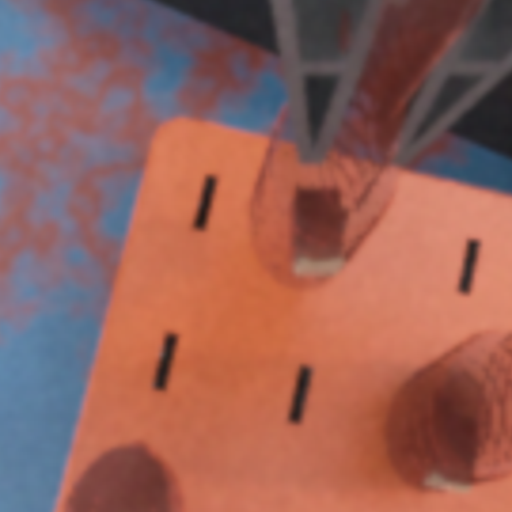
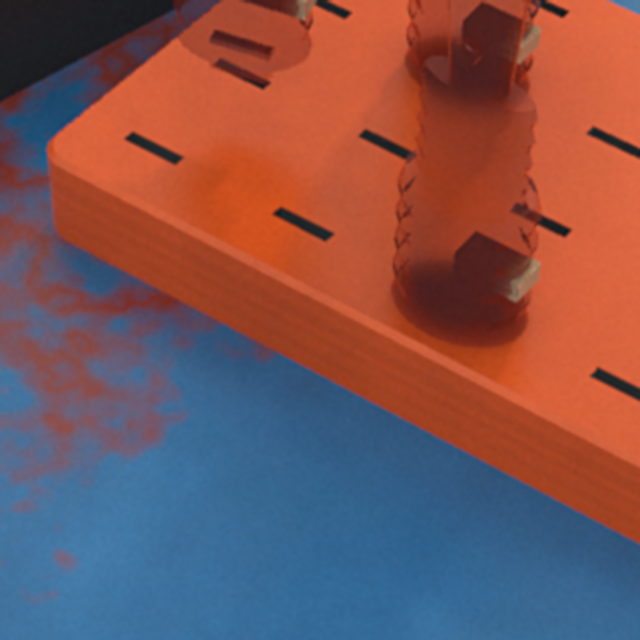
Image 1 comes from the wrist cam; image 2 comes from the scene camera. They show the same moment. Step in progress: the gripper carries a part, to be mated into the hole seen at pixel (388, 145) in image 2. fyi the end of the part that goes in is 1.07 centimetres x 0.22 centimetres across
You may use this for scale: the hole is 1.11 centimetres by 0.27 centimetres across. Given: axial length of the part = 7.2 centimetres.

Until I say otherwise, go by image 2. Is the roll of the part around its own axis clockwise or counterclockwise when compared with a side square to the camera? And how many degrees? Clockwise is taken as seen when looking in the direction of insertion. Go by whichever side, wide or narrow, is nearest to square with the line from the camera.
21° clockwise
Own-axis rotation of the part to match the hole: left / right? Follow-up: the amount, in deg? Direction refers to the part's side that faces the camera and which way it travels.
14° left
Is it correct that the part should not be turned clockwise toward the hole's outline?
No
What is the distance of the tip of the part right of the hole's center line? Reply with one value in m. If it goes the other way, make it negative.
-0.0254
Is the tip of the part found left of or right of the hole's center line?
Left
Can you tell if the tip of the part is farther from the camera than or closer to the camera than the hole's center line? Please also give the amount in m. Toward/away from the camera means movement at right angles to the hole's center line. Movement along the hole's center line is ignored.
0.0071 m farther
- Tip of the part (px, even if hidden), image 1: (293, 237)
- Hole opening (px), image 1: (300, 394)
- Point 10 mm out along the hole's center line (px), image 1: (312, 383)
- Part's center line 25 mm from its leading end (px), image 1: (324, 178)
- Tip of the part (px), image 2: (241, 72)
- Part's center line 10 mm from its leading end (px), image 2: (242, 26)
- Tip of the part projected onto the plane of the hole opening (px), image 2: (241, 112)
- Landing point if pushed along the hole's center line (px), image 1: (285, 254)
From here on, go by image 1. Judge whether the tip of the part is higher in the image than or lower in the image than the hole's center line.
Higher
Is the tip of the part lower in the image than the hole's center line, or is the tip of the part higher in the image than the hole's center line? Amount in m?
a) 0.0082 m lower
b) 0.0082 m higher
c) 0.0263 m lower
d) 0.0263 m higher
d
